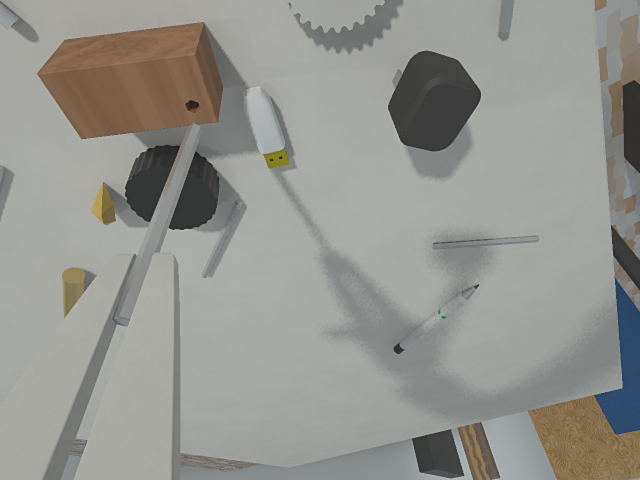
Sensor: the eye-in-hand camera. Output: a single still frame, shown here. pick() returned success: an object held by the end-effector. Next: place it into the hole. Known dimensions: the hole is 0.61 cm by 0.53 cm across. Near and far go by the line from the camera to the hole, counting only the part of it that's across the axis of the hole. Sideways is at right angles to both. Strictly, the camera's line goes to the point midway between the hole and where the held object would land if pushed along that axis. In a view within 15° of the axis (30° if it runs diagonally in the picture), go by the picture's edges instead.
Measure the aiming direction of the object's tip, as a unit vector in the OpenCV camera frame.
[0.00, -0.77, 0.64]

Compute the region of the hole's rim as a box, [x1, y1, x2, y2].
[185, 100, 200, 113]

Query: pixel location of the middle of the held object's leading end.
[195, 128]

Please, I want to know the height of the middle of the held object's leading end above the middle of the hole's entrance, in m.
0.0110

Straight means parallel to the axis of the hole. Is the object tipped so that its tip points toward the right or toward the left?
Its tip points toward the right.

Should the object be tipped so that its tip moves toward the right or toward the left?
Its tip should move toward the left.

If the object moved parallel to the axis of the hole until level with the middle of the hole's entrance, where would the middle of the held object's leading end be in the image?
[198, 113]

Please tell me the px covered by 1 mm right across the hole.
2.6

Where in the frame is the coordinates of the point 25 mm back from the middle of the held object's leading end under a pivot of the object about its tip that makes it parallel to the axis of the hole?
[187, 168]

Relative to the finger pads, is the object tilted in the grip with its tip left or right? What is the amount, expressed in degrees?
2.4° right

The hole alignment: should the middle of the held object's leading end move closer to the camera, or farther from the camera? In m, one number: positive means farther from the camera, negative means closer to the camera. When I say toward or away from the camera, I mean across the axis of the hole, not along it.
-0.0022

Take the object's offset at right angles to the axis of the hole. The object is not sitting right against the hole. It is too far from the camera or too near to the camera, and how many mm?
Too far from the camera, by 2.2 mm.

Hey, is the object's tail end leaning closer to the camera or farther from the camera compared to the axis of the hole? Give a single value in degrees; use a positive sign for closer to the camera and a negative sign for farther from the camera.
-2.7

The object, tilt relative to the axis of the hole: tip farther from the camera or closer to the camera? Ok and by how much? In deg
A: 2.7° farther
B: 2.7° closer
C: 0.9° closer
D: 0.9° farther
B

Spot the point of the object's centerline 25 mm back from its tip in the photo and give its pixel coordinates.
[180, 169]

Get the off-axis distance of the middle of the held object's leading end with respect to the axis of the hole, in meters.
0.0034
